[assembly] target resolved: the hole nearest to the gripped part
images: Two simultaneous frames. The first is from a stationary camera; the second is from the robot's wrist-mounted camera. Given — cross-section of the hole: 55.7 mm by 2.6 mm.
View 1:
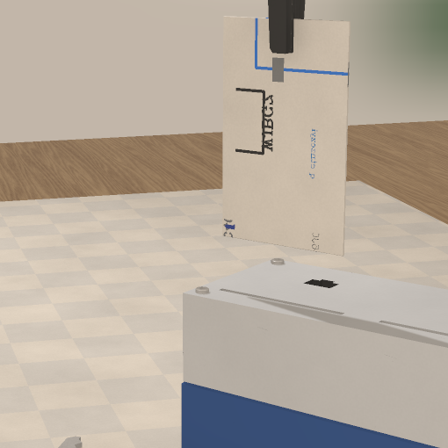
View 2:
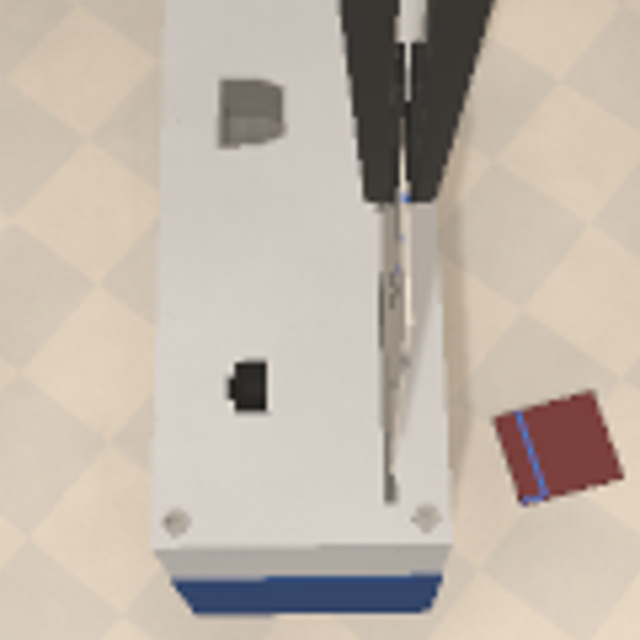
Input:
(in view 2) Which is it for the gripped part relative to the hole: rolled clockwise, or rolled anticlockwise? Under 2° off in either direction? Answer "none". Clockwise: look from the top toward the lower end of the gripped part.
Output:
none
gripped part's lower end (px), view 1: (281, 245)
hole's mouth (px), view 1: (279, 301)
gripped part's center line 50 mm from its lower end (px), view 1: (283, 115)
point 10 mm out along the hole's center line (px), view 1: (280, 276)
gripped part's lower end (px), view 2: (387, 350)
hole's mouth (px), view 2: (386, 383)
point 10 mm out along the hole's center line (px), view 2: (388, 369)
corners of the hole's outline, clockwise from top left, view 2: (377, 271), (388, 270), (396, 503), (385, 503)
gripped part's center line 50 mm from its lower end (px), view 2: (394, 252)
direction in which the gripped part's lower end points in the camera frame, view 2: [0.03, 0.32, 0.95]
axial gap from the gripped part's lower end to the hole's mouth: 22.1 mm
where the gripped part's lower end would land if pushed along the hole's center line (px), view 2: (384, 384)
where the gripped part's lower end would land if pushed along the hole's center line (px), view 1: (280, 300)
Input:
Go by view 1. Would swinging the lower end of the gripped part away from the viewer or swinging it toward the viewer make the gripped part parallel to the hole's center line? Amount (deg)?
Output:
0°
